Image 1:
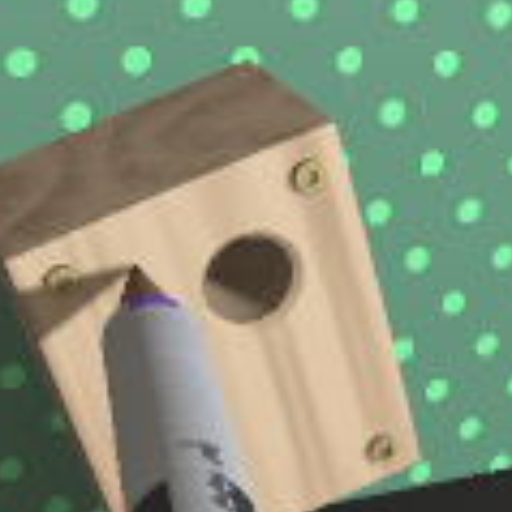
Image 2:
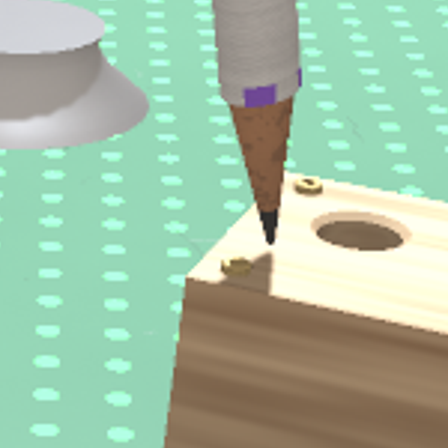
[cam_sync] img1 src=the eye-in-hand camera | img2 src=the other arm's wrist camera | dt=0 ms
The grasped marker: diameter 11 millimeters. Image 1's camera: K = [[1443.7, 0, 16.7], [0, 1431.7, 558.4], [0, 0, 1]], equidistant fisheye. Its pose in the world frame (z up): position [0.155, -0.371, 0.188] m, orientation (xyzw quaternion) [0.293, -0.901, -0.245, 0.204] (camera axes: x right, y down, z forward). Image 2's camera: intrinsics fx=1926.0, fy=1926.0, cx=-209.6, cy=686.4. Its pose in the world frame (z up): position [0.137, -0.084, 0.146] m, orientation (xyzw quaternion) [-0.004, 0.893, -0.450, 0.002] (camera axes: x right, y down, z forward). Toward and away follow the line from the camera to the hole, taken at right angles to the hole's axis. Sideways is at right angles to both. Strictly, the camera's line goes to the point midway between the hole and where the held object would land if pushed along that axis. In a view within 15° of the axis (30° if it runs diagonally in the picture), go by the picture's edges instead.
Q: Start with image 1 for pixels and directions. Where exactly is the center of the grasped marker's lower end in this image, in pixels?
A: [135, 269]
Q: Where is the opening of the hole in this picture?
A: [251, 283]
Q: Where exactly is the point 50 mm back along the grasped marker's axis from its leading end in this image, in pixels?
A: [174, 445]
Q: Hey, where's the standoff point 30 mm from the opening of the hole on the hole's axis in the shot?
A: [346, 391]
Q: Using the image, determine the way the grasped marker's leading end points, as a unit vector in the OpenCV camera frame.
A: [0.00, -0.51, 0.86]
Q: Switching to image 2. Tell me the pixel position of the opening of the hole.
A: [360, 230]
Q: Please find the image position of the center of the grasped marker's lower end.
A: [271, 242]
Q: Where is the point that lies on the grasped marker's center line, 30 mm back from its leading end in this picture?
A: [257, 48]
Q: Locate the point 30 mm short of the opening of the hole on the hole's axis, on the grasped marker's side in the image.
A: [398, 28]
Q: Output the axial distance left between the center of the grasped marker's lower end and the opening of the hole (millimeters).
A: 1.2 mm
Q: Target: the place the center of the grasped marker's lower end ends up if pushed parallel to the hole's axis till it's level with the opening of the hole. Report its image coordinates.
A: [269, 250]
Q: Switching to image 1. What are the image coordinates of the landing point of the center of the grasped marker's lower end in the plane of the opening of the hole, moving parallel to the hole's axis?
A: [132, 265]
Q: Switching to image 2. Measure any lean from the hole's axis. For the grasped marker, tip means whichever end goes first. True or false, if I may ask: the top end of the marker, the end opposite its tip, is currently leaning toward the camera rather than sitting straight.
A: True
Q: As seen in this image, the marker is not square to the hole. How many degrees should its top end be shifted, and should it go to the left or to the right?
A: 11 degrees, to the right
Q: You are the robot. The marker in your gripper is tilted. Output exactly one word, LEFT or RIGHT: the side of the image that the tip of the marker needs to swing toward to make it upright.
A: LEFT
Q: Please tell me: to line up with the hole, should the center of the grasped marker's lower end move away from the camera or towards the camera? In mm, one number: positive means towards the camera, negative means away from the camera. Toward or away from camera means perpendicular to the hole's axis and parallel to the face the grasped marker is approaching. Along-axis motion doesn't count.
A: -11.2
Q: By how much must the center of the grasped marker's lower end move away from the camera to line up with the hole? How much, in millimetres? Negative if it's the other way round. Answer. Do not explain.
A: 11.2
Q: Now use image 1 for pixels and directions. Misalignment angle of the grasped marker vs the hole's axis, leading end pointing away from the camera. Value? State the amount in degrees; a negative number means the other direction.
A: 12
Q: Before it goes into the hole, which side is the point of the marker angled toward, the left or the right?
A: It's angled toward the right.
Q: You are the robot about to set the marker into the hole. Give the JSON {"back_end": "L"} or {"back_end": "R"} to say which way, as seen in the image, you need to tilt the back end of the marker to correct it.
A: {"back_end": "R"}
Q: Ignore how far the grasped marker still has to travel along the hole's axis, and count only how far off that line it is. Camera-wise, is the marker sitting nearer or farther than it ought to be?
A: nearer
